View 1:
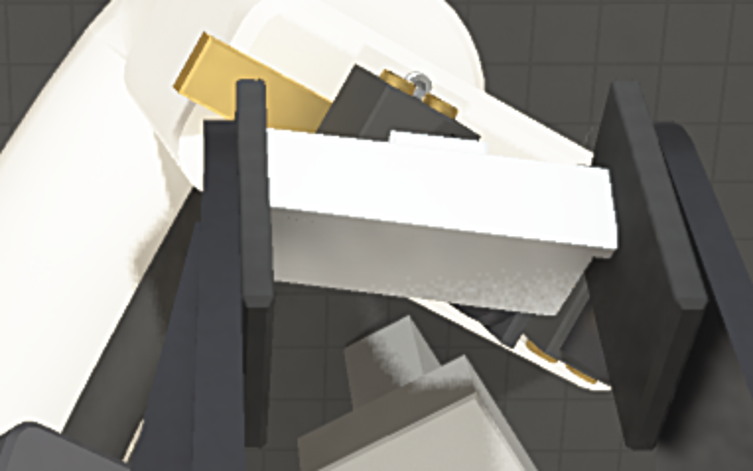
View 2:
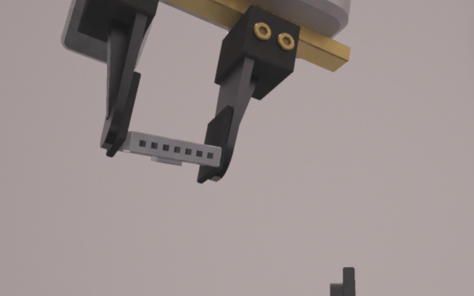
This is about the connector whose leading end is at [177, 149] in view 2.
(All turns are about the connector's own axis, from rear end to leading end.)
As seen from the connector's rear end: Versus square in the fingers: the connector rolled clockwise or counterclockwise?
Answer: Clockwise

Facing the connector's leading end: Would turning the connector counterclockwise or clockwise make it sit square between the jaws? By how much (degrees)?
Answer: 7.3 degrees clockwise

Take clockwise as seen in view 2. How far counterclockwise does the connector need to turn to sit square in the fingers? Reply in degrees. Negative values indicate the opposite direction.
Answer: -7.3

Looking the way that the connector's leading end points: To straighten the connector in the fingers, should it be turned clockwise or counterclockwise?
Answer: Counterclockwise
